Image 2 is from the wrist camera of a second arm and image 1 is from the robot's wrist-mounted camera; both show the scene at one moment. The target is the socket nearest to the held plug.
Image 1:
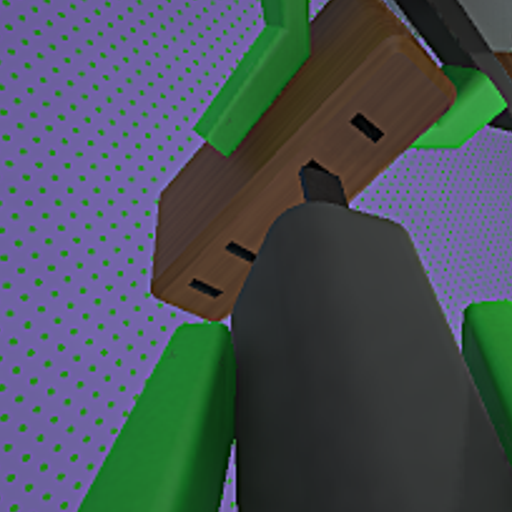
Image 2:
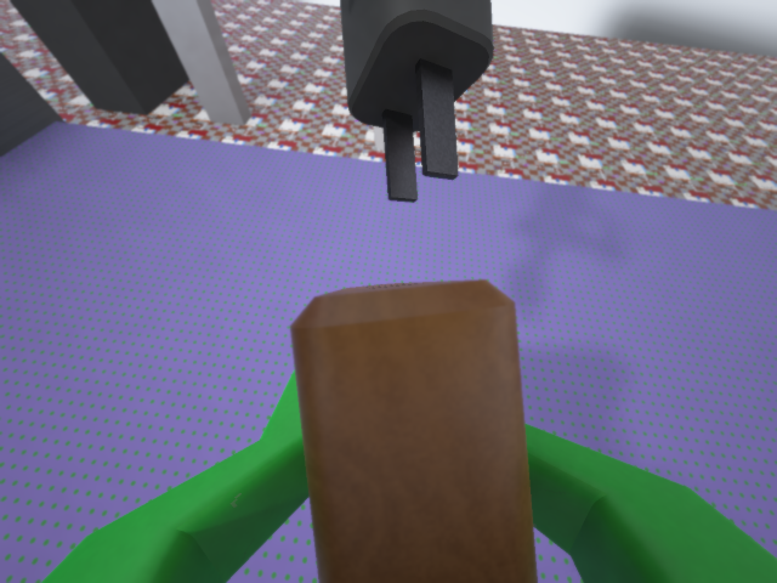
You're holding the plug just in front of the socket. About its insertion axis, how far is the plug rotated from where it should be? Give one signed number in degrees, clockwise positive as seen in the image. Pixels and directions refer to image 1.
-20°

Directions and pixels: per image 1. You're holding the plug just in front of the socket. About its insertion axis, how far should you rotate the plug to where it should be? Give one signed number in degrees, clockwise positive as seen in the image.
+20°

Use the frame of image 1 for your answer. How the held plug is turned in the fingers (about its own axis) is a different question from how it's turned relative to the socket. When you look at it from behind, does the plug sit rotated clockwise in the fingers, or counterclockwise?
clockwise

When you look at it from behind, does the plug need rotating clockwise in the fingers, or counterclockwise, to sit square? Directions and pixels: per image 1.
counterclockwise

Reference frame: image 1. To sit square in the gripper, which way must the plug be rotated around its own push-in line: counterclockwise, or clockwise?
It must be rotated counterclockwise, by 28 degrees.

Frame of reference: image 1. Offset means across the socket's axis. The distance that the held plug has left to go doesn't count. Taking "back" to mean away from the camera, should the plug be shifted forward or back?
back

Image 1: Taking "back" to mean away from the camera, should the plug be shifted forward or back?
back

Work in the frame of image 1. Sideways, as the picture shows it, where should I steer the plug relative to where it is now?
Further right

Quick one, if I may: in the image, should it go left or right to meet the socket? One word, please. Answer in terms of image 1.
right

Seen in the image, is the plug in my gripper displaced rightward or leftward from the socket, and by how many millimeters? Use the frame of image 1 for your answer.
Leftward, 10 mm
